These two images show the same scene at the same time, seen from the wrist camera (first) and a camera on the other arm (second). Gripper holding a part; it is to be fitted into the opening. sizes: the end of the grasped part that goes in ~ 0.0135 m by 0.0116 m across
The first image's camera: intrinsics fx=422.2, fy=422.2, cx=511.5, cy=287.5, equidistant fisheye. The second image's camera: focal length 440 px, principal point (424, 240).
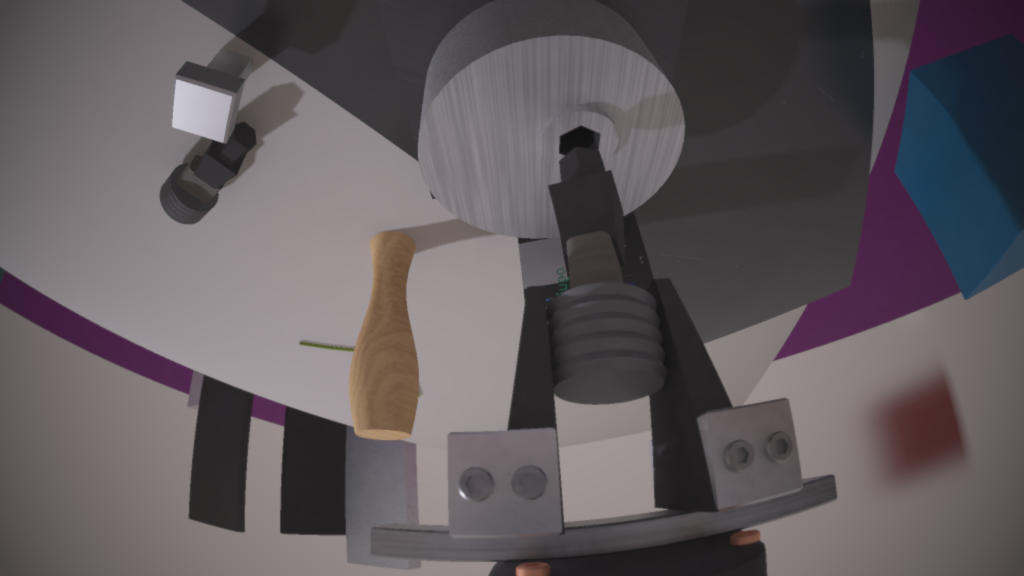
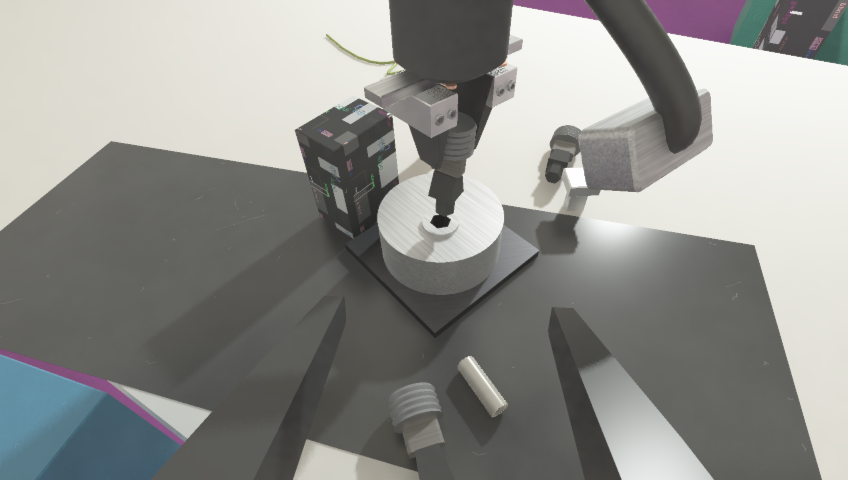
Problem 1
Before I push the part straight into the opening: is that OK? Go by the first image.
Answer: Not yet. Swing the part's tail end 5 degrees right, pivoting on its tip. Twist it 19 degrees clockwise, as seen from its tail end. Shift the part 1 mm right and 3 mm farther from the camera. Then guide it straight in.
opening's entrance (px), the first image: (579, 143)
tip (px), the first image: (582, 162)
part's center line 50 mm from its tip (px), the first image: (603, 326)
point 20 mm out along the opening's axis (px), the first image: (593, 191)
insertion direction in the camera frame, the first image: [-0.08, -0.86, 0.50]
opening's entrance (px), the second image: (440, 221)
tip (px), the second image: (444, 210)
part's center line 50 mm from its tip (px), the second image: (450, 143)
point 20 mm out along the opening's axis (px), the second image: (440, 198)
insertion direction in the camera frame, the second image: [0.03, 0.67, 0.75]
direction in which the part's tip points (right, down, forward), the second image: [-0.03, 0.70, 0.71]
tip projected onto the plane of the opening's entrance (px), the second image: (444, 221)
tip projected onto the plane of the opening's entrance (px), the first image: (575, 138)
